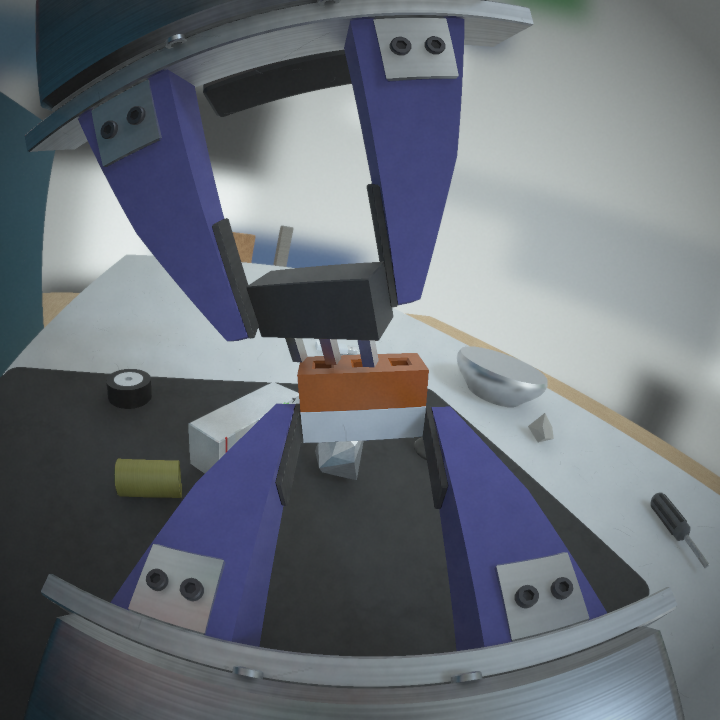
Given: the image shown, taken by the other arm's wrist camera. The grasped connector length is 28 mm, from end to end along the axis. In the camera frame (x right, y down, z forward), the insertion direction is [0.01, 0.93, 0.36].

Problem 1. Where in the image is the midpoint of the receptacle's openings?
[361, 362]
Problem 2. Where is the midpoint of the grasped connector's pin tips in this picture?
[333, 361]
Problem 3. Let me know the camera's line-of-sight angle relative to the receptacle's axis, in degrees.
68°
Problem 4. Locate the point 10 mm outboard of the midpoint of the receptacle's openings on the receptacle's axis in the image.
[361, 331]
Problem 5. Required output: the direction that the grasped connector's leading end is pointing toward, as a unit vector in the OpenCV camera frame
[0.17, 0.83, 0.53]
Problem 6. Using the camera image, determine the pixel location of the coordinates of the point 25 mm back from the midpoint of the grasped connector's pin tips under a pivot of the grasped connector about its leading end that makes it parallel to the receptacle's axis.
[331, 277]
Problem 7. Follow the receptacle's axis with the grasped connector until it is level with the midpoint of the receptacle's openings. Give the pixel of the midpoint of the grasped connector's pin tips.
[333, 366]
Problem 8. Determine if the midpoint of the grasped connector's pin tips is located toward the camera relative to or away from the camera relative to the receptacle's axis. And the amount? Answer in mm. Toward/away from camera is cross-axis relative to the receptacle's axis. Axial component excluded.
toward, 2.5 mm
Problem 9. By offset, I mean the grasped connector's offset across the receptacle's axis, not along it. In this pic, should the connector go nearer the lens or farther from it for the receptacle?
Farther
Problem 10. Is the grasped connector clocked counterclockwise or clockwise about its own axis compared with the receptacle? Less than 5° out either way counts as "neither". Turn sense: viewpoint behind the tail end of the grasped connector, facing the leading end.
clockwise
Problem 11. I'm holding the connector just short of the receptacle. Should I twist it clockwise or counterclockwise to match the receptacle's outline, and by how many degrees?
Counterclockwise, 27 degrees.
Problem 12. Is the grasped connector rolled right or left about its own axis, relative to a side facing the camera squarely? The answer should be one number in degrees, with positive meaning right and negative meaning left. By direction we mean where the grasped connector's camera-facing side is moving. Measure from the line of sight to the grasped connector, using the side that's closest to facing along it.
-33
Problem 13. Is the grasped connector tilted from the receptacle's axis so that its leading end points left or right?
right
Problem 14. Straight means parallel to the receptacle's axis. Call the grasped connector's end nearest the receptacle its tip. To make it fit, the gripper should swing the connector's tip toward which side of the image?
Left
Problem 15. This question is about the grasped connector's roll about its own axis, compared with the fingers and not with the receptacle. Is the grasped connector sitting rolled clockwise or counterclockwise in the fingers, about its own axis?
clockwise
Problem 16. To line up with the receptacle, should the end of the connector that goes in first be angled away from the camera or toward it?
toward
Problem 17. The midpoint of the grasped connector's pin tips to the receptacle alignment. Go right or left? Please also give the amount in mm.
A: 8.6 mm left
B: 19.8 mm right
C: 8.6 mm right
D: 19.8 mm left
C
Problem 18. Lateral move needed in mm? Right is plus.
8.6 mm
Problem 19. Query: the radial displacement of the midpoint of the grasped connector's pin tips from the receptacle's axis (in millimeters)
9.0 mm
